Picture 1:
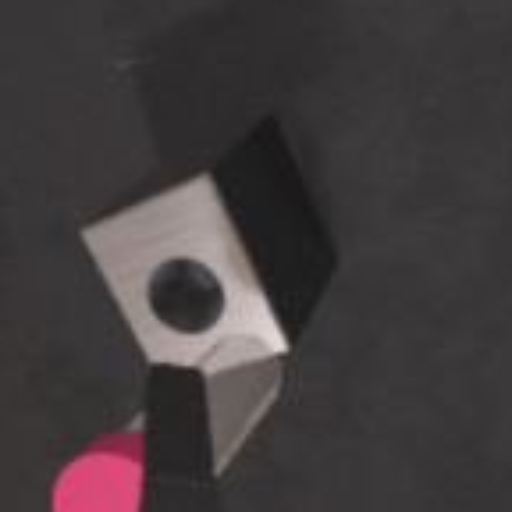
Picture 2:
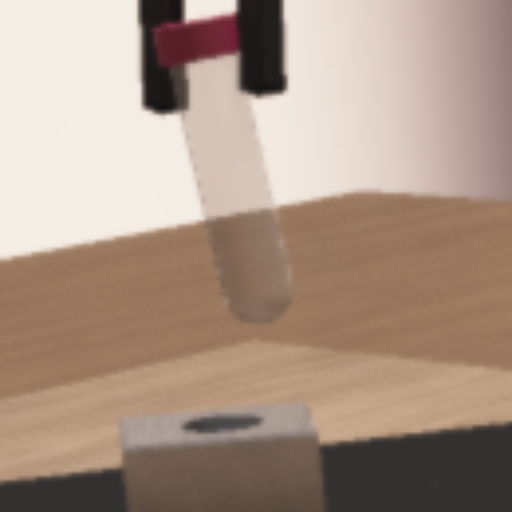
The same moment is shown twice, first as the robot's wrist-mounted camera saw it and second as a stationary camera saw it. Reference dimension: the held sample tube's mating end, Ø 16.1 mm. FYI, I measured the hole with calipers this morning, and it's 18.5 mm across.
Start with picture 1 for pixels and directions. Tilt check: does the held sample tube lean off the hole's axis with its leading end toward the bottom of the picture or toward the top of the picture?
Down

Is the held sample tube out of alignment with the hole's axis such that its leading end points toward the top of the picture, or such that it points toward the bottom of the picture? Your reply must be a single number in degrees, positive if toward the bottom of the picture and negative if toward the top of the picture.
+8

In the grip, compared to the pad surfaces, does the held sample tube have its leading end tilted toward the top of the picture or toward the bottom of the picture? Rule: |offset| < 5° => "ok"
ok

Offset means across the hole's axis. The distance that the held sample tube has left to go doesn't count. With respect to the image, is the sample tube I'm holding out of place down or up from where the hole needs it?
down

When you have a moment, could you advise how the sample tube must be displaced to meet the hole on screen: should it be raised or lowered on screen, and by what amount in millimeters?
Raised, 3.1 mm

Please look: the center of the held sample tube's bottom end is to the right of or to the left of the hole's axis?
Right

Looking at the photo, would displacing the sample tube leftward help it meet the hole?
Yes
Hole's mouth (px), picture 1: [185, 296]
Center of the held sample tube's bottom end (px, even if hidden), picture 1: [251, 362]
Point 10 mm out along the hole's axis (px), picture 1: [170, 314]
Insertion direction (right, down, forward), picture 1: [0.34, -0.51, 0.79]
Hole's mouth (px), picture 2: [222, 423]
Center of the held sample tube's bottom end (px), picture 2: [265, 322]
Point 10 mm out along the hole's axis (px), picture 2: [217, 380]
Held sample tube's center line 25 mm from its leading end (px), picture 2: [240, 215]
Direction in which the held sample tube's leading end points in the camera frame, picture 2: [0.18, 0.94, 0.28]
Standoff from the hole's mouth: 19.3 mm
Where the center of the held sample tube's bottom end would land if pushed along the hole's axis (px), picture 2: [273, 404]
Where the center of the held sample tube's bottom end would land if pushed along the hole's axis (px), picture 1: [274, 323]
